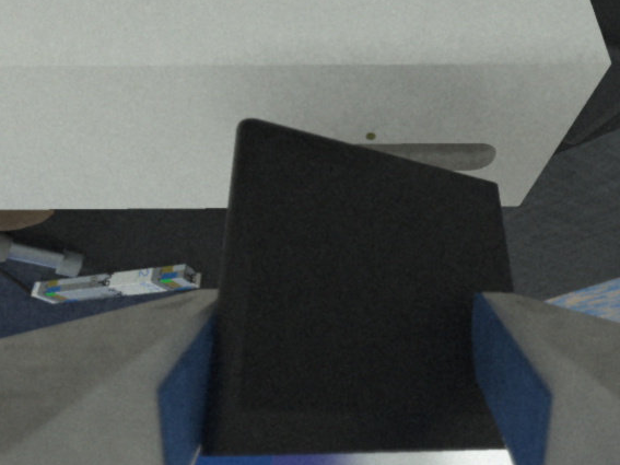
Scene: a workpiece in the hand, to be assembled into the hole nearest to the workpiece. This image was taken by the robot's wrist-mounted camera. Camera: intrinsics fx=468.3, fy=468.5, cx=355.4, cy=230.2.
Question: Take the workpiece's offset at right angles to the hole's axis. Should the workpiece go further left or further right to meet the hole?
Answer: left
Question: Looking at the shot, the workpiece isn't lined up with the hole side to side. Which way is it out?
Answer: Right
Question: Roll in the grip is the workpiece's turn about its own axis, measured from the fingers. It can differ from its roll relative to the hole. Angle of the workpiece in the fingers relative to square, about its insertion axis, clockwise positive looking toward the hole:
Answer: +25°
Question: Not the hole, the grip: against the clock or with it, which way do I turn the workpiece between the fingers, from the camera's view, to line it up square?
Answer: against
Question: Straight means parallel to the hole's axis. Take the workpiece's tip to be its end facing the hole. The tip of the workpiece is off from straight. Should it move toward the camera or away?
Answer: away
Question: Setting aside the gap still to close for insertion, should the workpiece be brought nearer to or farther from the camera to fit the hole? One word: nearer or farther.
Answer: farther
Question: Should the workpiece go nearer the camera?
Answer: No
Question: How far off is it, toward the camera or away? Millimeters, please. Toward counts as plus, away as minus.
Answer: +15.5 mm
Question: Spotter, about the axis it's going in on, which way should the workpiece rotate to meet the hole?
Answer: Counterclockwise
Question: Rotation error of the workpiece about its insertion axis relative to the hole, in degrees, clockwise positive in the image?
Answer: +25
